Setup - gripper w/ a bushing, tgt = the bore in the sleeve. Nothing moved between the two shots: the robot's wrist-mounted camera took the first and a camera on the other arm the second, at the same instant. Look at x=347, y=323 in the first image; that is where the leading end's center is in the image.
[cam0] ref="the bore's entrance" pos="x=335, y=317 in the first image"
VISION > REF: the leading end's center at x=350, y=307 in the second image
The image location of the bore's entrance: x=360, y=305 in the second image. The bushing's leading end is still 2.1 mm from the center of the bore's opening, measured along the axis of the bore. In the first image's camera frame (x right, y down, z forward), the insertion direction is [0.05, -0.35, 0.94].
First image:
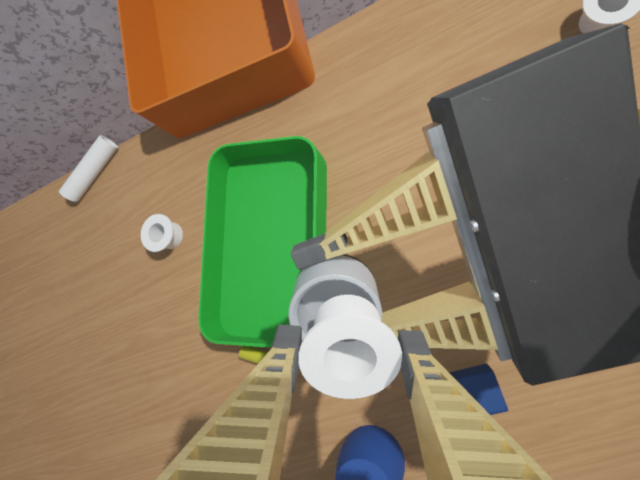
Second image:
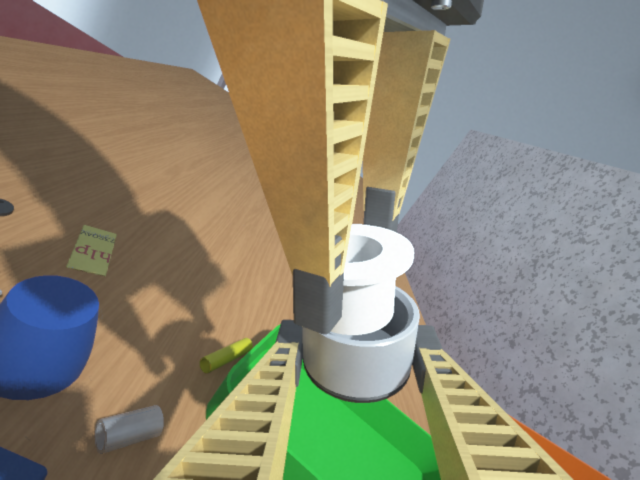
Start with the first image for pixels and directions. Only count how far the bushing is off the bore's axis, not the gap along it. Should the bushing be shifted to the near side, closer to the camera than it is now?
Yes
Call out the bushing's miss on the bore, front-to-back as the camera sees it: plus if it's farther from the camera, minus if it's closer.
+2 mm
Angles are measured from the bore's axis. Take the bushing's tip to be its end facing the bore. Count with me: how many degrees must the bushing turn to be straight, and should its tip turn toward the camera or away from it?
3 degrees, away from the camera.
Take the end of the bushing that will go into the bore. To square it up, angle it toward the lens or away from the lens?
Away from the lens
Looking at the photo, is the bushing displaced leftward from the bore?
No
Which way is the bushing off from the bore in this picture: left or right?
right
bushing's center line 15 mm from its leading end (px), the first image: x=348, y=346
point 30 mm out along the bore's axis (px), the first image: x=334, y=363
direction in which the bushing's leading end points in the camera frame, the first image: [0.02, -0.39, 0.92]
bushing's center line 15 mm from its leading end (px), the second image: x=350, y=269
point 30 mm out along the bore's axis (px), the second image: x=365, y=227
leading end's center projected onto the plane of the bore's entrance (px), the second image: x=350, y=312
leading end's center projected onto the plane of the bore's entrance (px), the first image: x=347, y=320
